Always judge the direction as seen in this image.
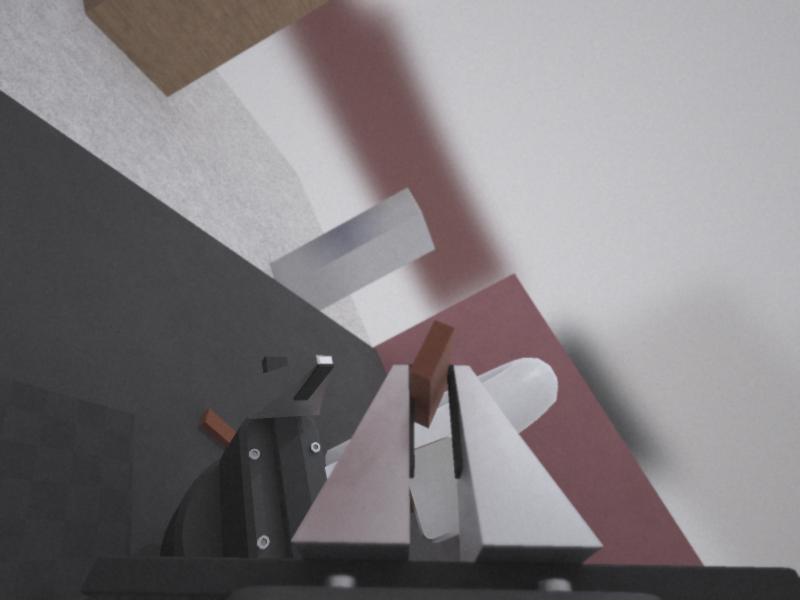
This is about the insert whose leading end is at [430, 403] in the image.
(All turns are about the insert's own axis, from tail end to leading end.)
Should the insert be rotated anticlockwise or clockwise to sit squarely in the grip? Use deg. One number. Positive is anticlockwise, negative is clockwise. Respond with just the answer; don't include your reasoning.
25
